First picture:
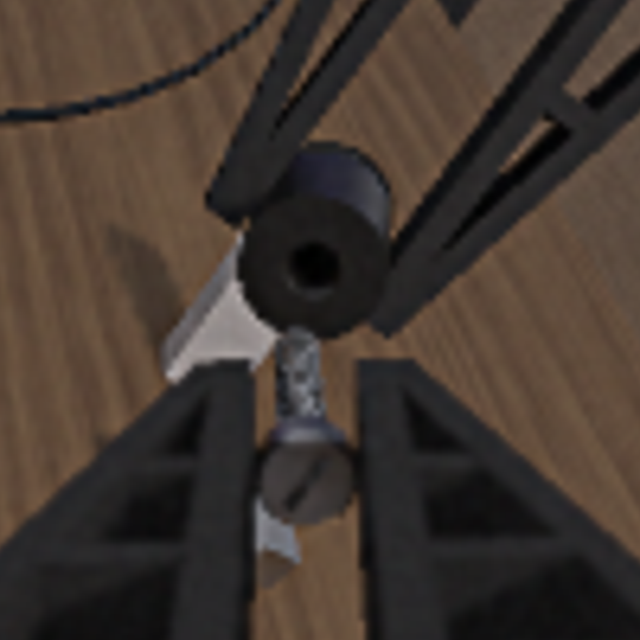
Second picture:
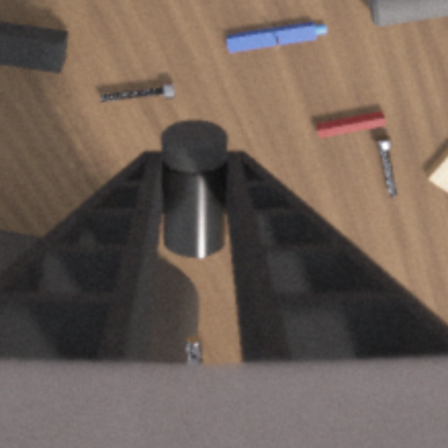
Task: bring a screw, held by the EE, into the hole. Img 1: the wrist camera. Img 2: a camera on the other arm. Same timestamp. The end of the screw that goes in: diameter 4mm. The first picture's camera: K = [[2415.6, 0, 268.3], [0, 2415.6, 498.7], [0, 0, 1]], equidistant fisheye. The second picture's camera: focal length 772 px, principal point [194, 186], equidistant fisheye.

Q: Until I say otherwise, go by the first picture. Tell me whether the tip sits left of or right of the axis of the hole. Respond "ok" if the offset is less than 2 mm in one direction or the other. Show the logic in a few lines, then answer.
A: Tip at [295, 350], hole at [312, 269]
Gap along the axis ≈ 29.7 mm
Pushed straight in, it lands at [312, 265]
Its miss has a component of 0.1 px right
Scale that way ≈ 10.27 px/mm
Offset = 0.1 / 10.27 = 0.0 mm
=> ok

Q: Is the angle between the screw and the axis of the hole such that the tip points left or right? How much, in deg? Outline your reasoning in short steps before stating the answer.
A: Tip at [295, 350]
30 mm back along its center line: [306, 470]
If it were straight, that would be at [272, 462]
The difference has a component of 33.6 px right
At about 13.54 px/mm, that's 33.6 / 13.54 = 2.5 mm
Its tail end leans asin(2.5 / 30) = 5° that way, so its tip points left
=> left, 5°
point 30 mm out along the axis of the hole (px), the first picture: [295, 354]
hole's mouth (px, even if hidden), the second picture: [194, 240]
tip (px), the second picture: [193, 339]
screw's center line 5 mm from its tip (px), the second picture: [195, 354]
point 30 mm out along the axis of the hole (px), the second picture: [194, 339]
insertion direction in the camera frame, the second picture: [0.00, -0.89, -0.46]
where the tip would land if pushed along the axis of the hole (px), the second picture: [193, 241]
